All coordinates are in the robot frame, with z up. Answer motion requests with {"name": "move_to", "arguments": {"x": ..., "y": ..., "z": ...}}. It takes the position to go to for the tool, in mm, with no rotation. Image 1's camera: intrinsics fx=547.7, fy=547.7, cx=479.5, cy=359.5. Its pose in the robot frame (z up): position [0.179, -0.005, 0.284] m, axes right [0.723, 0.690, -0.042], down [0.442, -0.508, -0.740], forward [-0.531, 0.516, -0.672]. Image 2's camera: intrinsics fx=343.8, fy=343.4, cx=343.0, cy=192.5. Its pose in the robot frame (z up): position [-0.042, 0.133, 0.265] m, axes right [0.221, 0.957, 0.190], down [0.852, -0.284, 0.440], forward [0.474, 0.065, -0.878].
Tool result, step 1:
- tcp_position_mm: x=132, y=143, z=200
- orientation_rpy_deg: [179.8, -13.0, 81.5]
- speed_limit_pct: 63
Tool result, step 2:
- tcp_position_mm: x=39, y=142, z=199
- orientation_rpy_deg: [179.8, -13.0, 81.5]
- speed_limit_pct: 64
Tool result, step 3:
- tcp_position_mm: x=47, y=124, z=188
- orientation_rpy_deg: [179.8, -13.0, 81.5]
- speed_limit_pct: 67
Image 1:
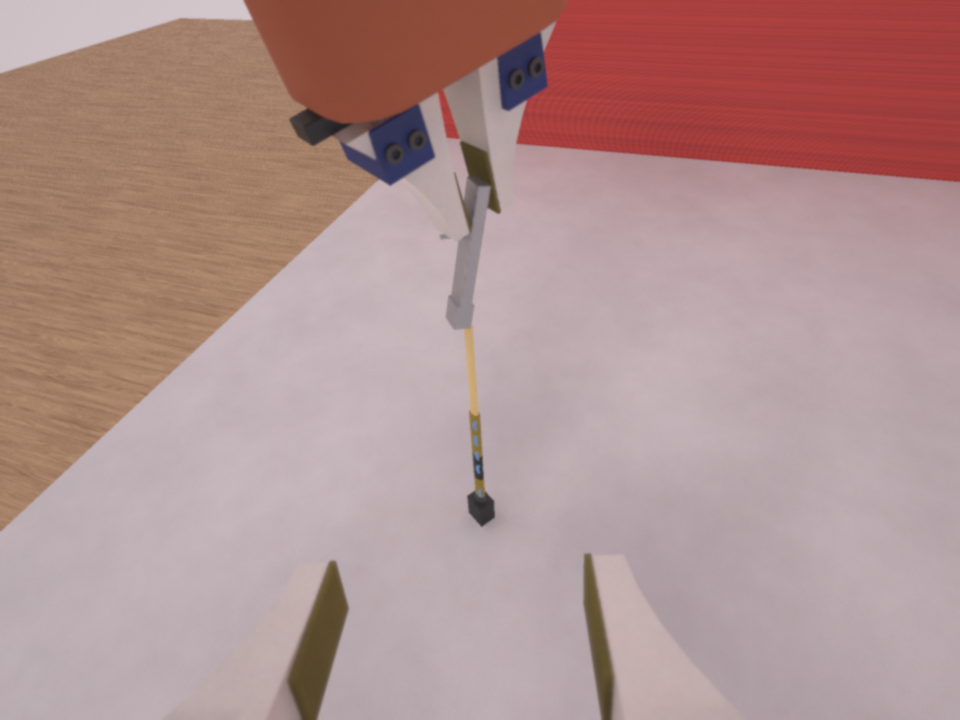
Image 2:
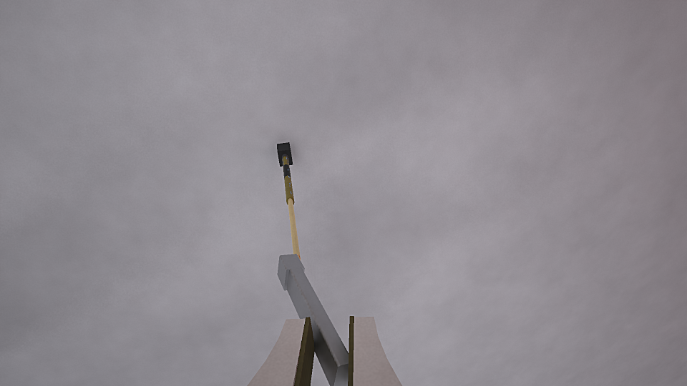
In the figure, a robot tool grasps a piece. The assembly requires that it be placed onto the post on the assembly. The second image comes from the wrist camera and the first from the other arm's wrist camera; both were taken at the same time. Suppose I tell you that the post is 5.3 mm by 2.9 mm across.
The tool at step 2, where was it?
x=39, y=142, z=199
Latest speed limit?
67%
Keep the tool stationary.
{"name": "move_to", "arguments": {"x": 47, "y": 124, "z": 188}}
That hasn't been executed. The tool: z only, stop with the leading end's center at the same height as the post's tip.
{"name": "move_to", "arguments": {"x": 47, "y": 124, "z": 185}}
